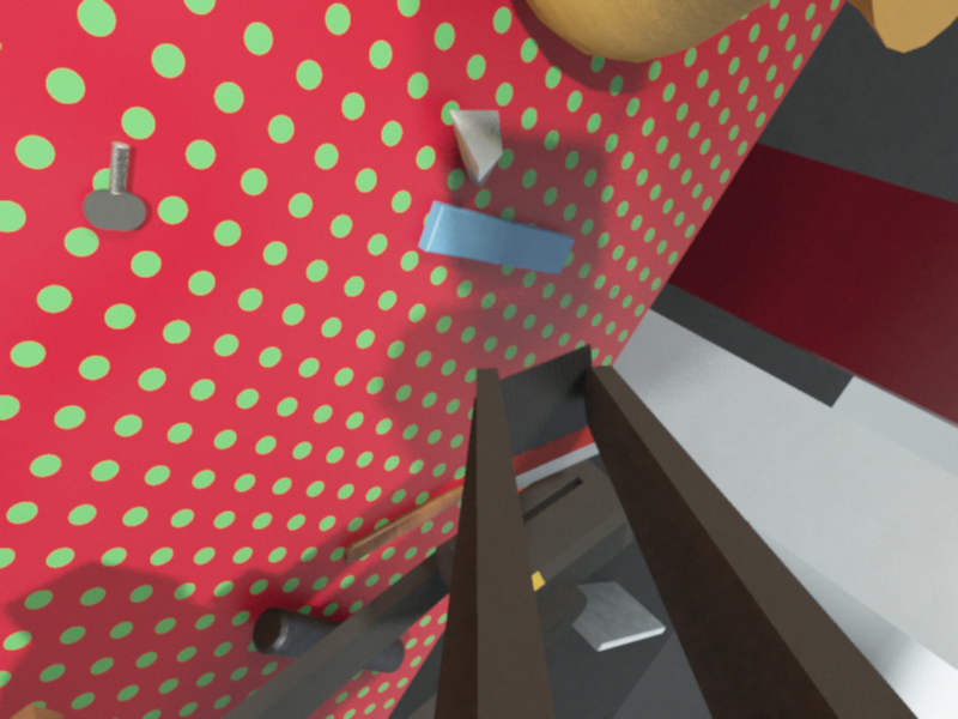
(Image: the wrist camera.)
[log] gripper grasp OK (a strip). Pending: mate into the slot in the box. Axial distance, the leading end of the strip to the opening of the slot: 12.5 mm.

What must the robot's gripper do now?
Tilt the strip's rear end 7° to the right and 4° toward the viewer, pivoting on its leading end. Roll it 14° anticlockwise, as seen from its rear end. Move the strip 2.4 mm to the left and 0.8 mm toward the viewer. Then guide it straight in.

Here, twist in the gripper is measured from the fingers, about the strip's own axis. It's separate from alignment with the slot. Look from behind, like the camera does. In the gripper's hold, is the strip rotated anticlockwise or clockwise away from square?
It's rotated anticlockwise by 21 degrees.

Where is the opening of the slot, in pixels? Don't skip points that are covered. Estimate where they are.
(543, 504)

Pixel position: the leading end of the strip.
(555, 470)

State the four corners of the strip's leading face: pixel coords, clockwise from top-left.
(511, 488), (596, 451), (598, 453), (512, 491)

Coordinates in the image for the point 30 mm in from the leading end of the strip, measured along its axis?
(541, 371)

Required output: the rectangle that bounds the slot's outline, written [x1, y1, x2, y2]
[502, 476, 583, 534]

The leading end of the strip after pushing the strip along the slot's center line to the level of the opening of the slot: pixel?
(553, 502)

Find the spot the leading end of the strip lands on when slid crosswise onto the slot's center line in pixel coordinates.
(544, 473)

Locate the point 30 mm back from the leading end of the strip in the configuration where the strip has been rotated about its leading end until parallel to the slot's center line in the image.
(559, 379)
